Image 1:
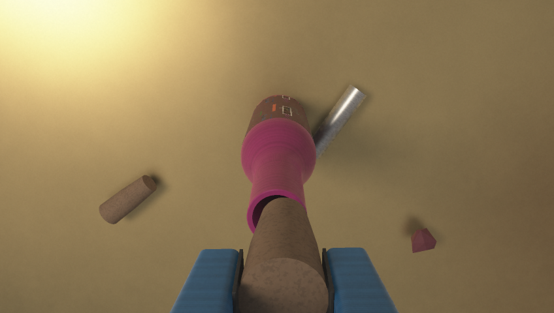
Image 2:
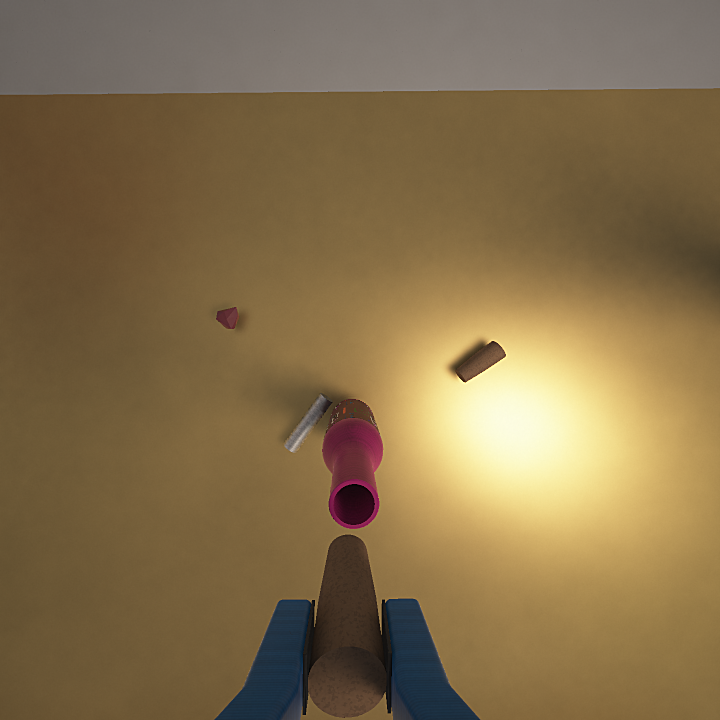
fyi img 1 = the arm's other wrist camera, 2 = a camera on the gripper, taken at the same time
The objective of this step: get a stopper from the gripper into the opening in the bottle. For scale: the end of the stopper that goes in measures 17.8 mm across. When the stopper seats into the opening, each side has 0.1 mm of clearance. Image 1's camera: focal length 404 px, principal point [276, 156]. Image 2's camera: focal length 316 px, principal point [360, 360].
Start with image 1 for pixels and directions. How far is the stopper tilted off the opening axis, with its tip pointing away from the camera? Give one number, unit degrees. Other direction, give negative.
4
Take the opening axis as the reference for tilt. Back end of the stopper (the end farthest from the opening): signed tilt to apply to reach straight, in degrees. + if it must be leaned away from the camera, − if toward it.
4°
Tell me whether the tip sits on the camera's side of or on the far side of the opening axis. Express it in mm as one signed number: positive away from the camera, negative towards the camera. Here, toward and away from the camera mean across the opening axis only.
-8.8
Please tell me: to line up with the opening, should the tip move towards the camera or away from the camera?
Away
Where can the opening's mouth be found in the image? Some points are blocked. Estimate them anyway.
[277, 217]
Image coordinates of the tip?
[284, 219]
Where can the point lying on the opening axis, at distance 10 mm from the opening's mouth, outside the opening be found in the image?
[276, 230]
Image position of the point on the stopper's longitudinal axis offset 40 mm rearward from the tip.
[283, 290]
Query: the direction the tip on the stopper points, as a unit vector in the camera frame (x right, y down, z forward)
[0.02, -0.23, 0.97]
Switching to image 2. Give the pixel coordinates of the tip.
[347, 552]
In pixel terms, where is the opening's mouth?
[354, 504]
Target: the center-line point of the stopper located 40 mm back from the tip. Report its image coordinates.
[347, 667]
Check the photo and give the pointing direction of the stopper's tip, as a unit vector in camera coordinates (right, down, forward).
[-0.04, -0.10, 0.99]
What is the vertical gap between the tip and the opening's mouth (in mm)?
19.3 mm
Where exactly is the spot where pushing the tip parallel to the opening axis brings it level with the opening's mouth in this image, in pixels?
[347, 524]
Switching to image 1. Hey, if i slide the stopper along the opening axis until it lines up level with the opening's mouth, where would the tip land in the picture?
[283, 195]
